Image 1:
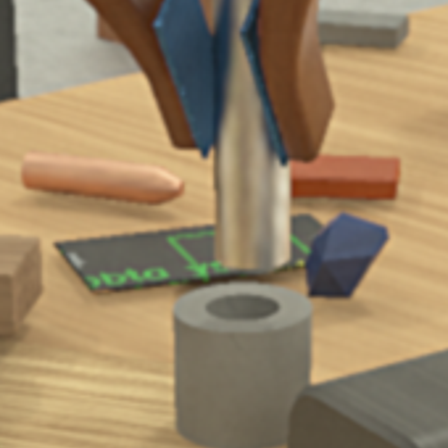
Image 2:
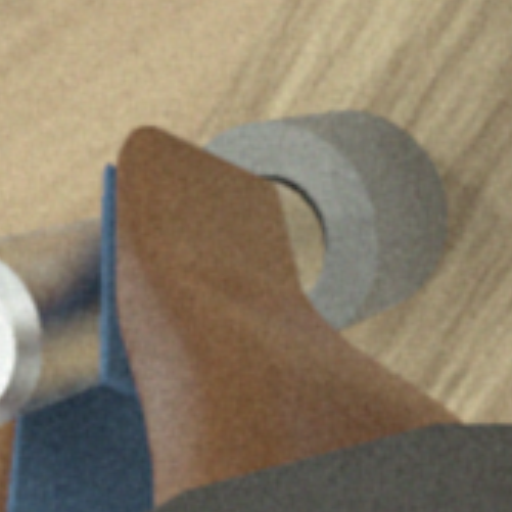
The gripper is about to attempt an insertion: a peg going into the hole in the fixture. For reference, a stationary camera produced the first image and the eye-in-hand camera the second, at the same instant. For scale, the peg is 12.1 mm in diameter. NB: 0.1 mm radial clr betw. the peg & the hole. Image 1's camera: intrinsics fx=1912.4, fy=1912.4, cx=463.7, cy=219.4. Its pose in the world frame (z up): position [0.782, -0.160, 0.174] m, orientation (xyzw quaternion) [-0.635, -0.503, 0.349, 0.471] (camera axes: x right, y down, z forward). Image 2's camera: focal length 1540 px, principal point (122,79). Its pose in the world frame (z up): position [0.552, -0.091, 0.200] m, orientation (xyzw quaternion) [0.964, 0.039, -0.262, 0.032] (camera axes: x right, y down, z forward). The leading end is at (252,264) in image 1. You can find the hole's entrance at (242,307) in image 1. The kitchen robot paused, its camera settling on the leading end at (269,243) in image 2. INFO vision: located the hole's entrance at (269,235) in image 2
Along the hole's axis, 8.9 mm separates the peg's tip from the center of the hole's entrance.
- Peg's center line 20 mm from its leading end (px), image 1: (252,144)
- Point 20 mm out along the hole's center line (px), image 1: (242,191)
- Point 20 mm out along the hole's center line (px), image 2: (172,265)
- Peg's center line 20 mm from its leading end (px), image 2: (165,276)
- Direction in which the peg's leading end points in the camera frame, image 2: [0.51, -0.04, 0.86]
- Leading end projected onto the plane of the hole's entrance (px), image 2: (308,231)
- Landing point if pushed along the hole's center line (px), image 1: (252,315)
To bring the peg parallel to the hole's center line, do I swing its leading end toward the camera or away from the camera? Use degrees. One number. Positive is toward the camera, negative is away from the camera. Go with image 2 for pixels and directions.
0
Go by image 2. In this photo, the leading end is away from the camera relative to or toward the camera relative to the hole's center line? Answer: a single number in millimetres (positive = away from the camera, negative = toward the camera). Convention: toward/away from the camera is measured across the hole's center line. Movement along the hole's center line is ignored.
-4.2
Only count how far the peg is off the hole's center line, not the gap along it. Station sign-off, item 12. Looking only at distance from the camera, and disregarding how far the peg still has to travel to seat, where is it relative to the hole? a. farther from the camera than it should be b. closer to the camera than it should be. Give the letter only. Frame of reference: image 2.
b
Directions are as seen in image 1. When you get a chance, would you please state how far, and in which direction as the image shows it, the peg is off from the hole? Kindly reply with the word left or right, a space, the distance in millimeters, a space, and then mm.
right 1.6 mm
